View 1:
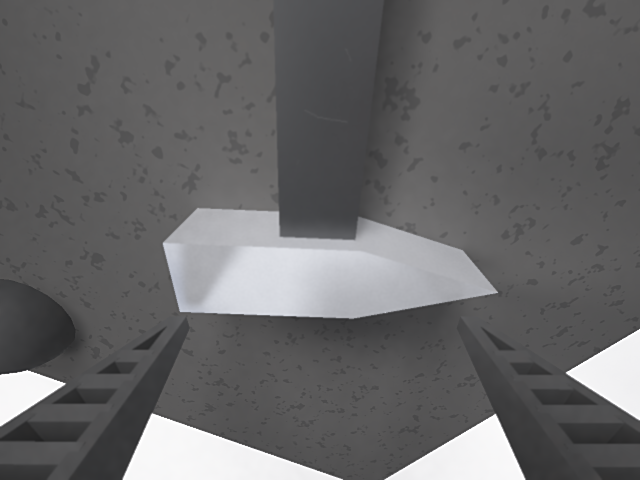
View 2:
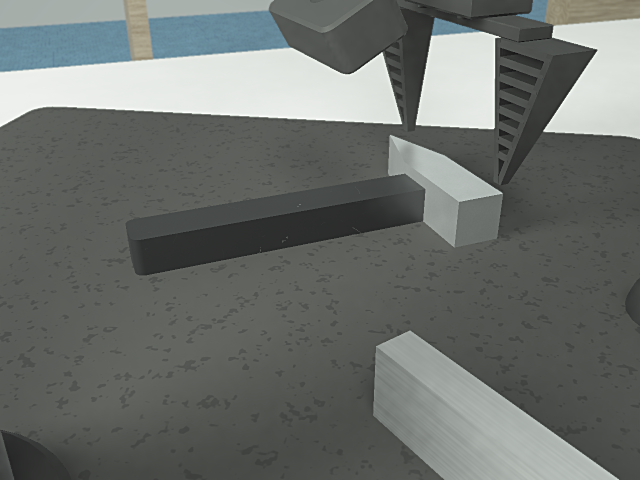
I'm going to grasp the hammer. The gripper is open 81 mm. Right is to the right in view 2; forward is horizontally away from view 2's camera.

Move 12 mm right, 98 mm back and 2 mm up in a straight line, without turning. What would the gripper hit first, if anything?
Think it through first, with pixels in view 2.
Path of the gripper's tip: (450, 153) to (522, 235)
Height above the table: 30 mm to 32 mm
Nothing is in the way.
Answer: Nothing
